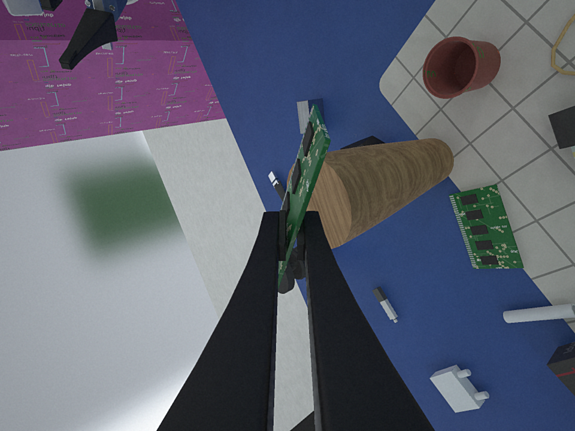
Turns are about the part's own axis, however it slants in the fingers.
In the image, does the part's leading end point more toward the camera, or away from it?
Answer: away
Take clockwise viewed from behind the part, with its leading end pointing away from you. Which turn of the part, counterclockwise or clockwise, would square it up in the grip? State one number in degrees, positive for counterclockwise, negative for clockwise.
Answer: 16.4
